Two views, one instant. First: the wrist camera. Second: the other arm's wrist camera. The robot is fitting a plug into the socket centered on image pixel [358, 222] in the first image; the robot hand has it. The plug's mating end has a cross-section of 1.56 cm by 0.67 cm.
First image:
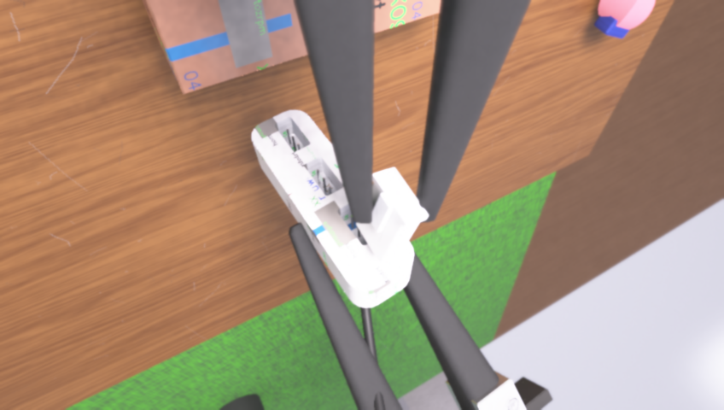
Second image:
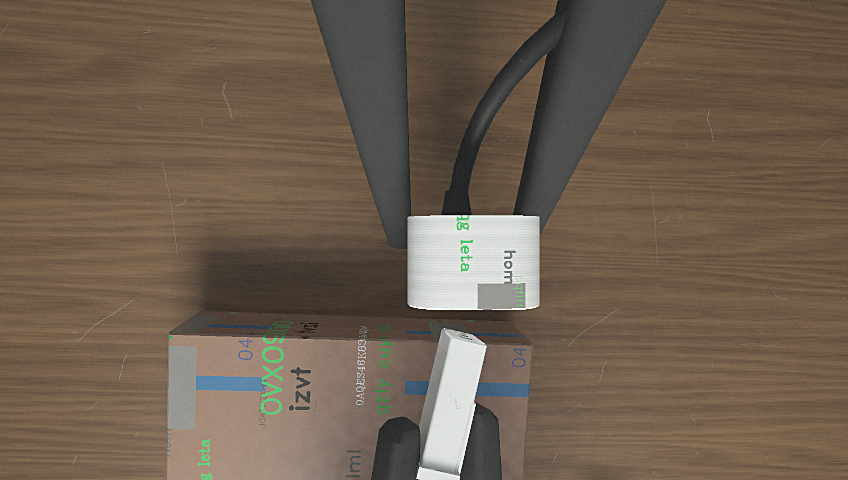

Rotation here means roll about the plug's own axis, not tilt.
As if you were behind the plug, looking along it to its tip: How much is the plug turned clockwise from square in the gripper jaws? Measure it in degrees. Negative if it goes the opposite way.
-29.3
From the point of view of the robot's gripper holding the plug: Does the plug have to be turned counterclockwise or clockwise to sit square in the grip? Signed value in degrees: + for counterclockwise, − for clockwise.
-29.3
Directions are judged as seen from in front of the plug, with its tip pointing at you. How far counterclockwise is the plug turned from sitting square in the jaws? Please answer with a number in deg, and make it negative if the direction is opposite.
-29.3
